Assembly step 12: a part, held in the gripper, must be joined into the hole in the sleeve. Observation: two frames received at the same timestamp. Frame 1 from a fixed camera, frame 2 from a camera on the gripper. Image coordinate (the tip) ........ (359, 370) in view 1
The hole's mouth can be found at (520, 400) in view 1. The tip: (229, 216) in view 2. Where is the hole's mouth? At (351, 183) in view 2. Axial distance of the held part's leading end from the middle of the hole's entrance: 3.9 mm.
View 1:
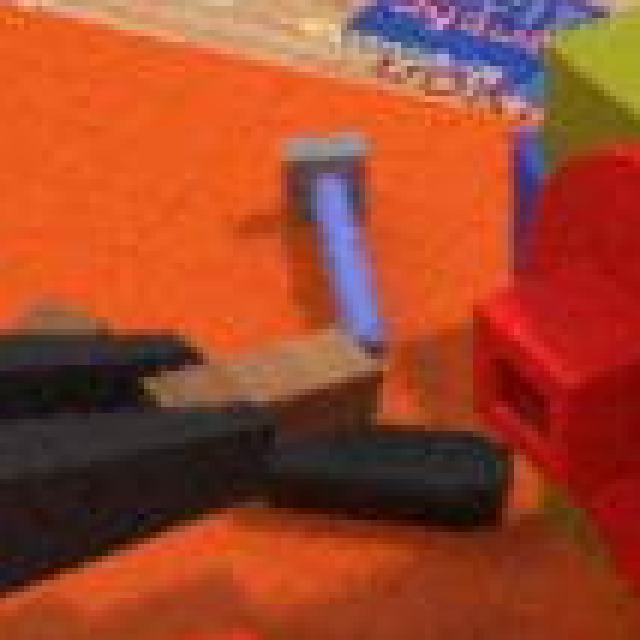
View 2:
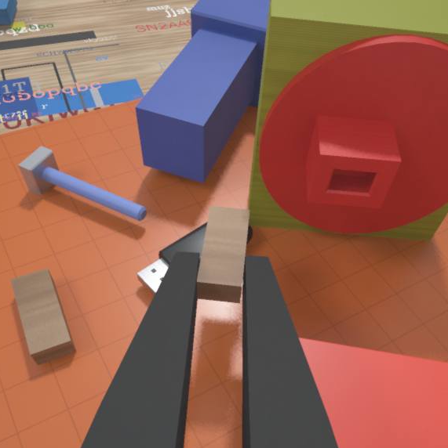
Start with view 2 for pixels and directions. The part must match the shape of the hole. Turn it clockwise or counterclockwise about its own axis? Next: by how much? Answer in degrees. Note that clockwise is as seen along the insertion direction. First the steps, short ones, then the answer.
Across its tip, its midline runs from (210, 214) to (248, 218)
Matched to the hole, that would run from (210, 214) to (248, 218)
So it's rolled about 0°
=> 0°
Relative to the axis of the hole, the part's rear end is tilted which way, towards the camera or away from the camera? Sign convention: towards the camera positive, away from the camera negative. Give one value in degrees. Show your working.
Tip at (229, 216)
30 mm back along its center line: (220, 283)
If it were straight, that would be at (223, 287)
The difference has a component of 4.3 px towards the camera
At about 1.93 px/mm, that's 4.3 / 1.93 = 2.2 mm
Its rear end leans asin(2.2 / 30) = 4° that way, so its tip points away from the camera
=> +4
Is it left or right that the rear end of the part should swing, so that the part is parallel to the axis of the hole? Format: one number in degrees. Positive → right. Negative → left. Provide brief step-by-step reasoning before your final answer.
Tip at (229, 216)
30 mm back along its center line: (220, 283)
If it were straight, that would be at (223, 287)
The difference has a component of 2.5 px left
At about 3.23 px/mm, that's 2.5 / 3.23 = 0.8 mm
Its rear end leans asin(0.8 / 30) = 2° that way, so its tip points right
=> +2
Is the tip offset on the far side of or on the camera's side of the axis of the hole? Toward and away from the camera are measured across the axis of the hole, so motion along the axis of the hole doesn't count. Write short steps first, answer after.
View 2: tip at (229, 216), hole at (351, 183)
View 1: tip at (359, 370), hole at (520, 400)
Let g be the gap along the axis, d the offset away from view 2's camera, and s the offset to the right in view 2
s ≈ -40.8 mm
In view 2 it looks 3.7 mm out along the axis: 0.68 g + 0.72 d + 0.14 s = 3.7
In view 1 it looks -13.1 mm across the axis (down is positive): 0.85 d + 0.52 s = -13.1
Solving: g = 3.7 mm, d = 9.5 mm
=> far side
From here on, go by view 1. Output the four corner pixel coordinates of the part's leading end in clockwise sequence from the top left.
(338, 325), (381, 369), (380, 415), (337, 371)
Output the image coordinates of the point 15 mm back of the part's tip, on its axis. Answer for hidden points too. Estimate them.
(272, 394)
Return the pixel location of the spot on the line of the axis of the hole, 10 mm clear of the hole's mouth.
(461, 423)
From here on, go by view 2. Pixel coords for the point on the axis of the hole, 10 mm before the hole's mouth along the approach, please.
(354, 205)
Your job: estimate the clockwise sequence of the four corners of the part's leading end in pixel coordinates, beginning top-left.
(210, 205), (249, 209), (247, 227), (210, 223)
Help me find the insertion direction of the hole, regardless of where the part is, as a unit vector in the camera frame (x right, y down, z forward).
[0.04, -0.84, 0.55]
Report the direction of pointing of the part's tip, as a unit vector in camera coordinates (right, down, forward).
[0.08, -0.79, 0.61]
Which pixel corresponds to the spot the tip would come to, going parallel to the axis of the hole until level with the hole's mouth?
(230, 208)
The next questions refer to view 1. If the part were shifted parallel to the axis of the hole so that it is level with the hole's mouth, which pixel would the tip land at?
(381, 361)
